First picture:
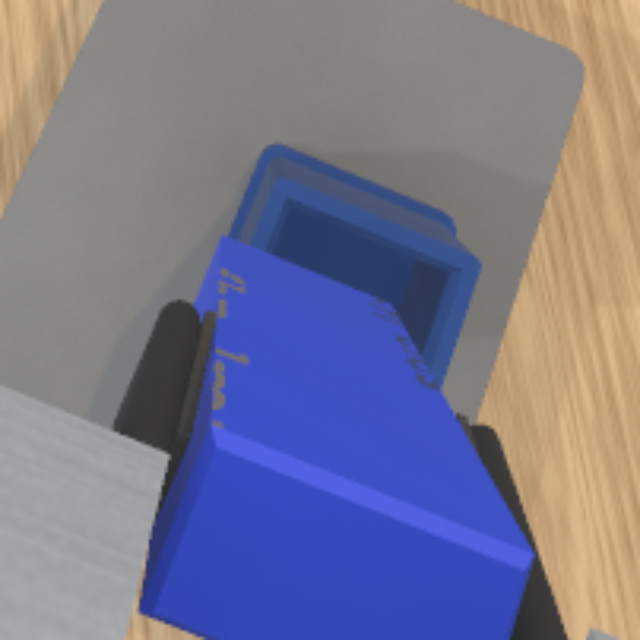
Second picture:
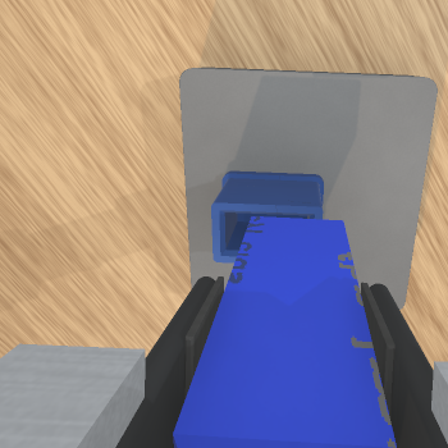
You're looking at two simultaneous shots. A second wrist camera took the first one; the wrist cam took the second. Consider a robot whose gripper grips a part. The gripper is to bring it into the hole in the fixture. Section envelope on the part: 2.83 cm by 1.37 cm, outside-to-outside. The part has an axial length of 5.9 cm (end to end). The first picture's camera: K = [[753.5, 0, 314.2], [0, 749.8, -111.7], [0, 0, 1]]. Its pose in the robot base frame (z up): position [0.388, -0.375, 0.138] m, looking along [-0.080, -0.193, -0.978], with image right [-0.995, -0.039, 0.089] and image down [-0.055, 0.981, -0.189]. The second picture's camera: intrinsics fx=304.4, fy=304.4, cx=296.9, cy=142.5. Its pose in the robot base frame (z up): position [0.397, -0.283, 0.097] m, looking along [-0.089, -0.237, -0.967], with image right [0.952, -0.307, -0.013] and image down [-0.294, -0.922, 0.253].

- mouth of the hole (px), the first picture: (355, 286)
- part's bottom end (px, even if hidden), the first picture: (289, 312)
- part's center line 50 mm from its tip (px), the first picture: (329, 518)
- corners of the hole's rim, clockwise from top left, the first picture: (291, 208), (452, 275), (421, 366), (256, 297)
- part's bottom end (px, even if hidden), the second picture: (296, 236)
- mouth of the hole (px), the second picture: (266, 235)
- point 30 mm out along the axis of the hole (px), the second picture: (253, 300)
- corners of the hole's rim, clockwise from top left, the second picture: (223, 214), (310, 217), (308, 255), (224, 252)
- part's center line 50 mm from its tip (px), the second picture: (286, 411)
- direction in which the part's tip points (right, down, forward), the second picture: [0.03, -0.25, 0.97]
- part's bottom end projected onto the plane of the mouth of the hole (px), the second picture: (296, 223)
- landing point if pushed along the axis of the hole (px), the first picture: (286, 294)
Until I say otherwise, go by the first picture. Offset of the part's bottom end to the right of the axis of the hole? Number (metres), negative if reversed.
-0.0112
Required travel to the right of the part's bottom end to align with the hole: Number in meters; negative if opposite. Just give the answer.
0.0112
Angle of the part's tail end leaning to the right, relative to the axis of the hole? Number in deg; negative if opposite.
1
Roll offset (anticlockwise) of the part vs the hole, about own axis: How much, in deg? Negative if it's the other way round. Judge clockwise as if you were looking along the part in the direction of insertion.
0
